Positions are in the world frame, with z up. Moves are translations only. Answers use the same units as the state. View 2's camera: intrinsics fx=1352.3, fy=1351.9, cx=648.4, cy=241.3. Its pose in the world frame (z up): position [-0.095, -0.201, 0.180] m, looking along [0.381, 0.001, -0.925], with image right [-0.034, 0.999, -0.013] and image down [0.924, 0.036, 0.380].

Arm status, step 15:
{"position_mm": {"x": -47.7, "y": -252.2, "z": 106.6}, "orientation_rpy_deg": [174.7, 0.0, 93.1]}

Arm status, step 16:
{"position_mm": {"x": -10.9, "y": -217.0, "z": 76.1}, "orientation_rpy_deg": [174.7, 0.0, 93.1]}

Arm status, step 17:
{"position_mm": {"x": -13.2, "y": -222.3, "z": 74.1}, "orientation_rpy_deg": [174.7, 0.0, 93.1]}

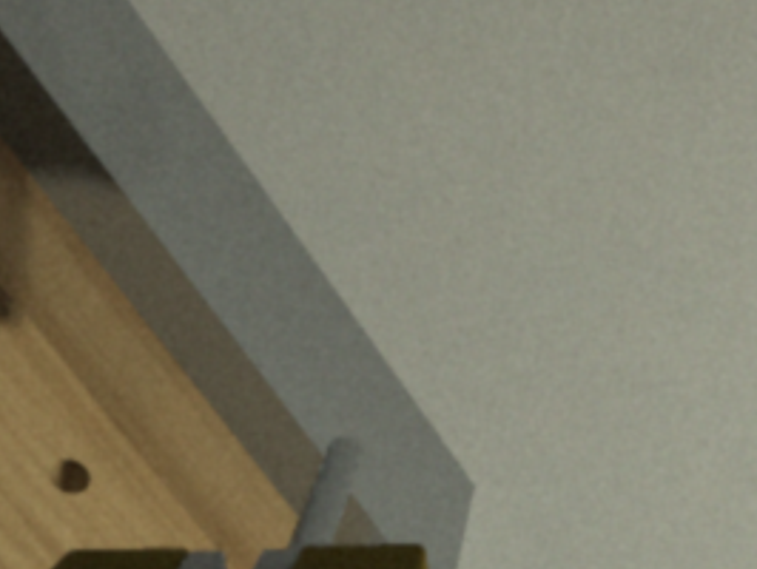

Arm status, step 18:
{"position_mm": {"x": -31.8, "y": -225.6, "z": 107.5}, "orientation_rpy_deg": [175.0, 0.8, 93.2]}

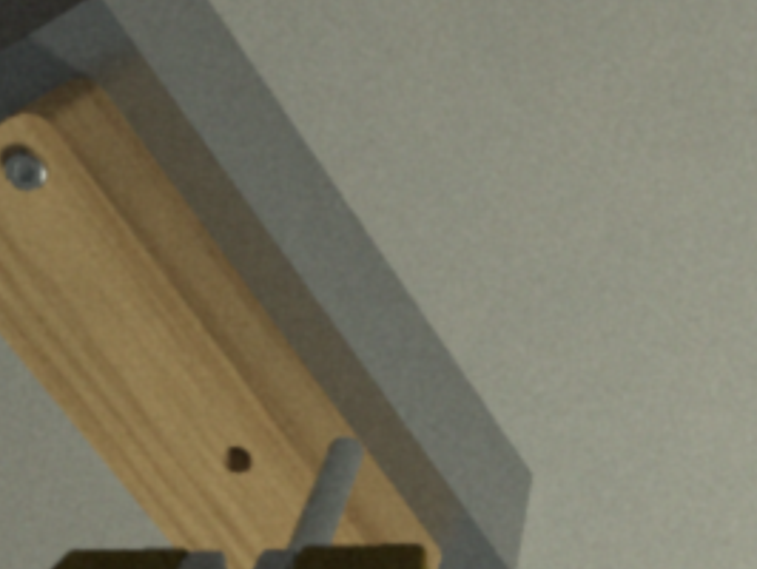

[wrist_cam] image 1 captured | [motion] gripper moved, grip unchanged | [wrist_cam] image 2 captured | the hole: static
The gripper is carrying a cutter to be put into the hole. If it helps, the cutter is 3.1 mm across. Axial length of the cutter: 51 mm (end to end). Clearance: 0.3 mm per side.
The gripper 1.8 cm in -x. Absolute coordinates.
{"x": -49.8, "y": -225.6, "z": 107.5}
